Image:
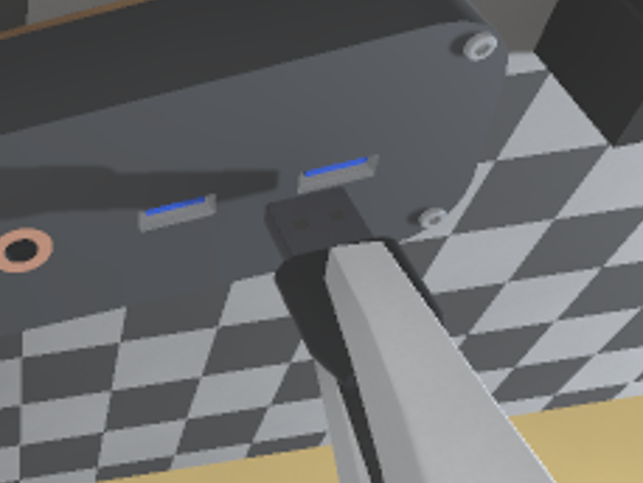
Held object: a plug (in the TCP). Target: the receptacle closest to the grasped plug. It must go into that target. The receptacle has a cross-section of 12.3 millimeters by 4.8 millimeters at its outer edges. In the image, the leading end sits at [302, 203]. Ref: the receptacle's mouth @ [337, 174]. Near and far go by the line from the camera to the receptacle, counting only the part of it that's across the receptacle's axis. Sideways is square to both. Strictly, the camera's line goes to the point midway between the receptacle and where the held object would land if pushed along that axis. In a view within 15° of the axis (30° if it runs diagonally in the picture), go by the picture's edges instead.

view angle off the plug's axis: 52°
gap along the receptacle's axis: 3.9 mm
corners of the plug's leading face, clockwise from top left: [265, 202], [343, 184], [339, 204], [263, 222]
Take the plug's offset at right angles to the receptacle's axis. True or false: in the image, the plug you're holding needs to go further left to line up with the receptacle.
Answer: False
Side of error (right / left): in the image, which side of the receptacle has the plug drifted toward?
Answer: Left
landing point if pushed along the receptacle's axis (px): [293, 187]
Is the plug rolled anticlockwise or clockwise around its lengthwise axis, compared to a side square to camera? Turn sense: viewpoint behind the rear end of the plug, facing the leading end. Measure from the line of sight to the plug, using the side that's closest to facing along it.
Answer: clockwise
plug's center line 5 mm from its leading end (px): [315, 226]
